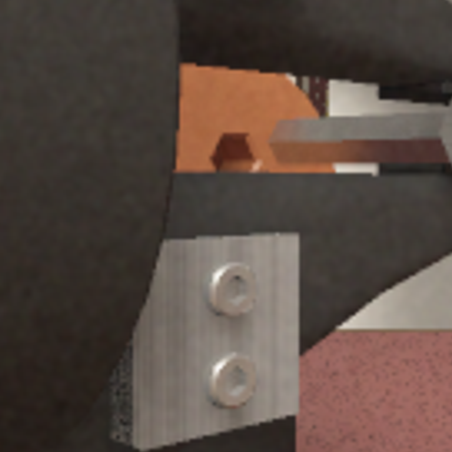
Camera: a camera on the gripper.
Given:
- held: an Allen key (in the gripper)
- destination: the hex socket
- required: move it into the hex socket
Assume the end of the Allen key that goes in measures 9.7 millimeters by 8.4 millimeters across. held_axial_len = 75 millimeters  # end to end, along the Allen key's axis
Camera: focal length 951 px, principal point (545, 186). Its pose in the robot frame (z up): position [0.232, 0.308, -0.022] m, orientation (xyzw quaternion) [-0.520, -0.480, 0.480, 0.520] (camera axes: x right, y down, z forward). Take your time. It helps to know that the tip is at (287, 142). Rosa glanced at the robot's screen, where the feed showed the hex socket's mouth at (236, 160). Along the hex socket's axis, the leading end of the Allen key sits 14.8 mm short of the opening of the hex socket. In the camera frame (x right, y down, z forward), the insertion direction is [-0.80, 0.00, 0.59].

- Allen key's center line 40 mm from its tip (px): (437, 139)
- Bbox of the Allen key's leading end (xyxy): [269, 122, 305, 162]
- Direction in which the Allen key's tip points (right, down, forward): [-0.77, -0.01, 0.64]
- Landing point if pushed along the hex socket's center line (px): (239, 144)
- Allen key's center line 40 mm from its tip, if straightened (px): (447, 135)

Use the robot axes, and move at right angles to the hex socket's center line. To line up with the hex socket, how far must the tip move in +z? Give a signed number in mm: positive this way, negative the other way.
-3.1

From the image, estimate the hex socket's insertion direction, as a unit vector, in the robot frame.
[-0.66, -0.75, 0.00]

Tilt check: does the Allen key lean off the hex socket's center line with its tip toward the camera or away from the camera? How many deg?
Away, 3°

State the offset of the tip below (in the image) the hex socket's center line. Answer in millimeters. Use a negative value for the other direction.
-3.0

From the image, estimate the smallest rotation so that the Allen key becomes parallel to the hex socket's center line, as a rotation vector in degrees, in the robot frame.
[1, -1, 3]

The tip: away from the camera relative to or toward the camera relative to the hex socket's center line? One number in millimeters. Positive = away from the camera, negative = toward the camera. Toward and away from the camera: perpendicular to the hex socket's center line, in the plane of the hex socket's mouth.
+0.8
